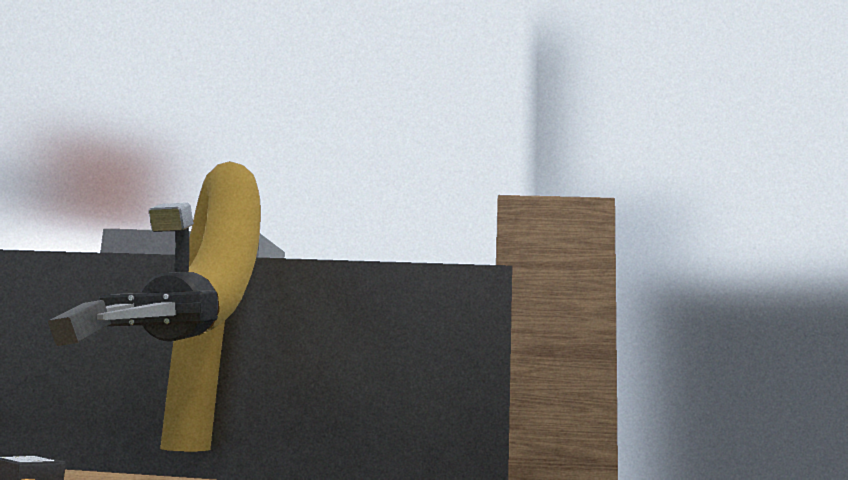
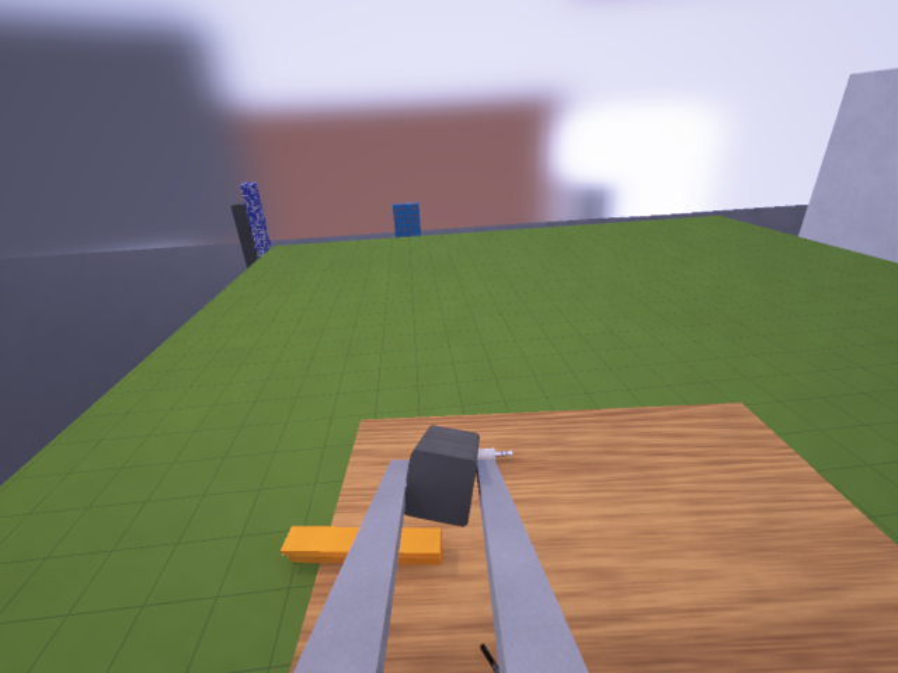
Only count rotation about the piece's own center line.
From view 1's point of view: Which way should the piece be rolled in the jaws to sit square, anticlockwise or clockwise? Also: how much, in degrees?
8° clockwise
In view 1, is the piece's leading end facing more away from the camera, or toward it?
Toward
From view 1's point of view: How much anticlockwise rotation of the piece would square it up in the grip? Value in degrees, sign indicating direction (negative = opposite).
-8
